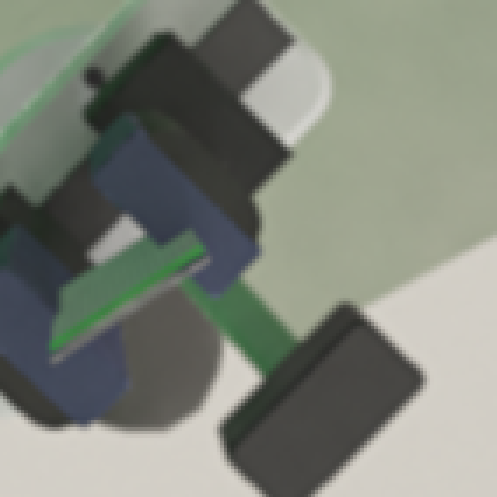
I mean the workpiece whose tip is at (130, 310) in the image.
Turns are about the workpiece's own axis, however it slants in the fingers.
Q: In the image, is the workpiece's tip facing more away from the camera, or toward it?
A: Toward

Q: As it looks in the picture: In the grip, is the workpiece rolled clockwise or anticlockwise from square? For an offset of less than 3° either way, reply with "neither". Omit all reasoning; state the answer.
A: Clockwise

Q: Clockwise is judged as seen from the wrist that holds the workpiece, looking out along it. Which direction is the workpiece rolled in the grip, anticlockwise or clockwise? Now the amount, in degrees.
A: Anticlockwise, 12°
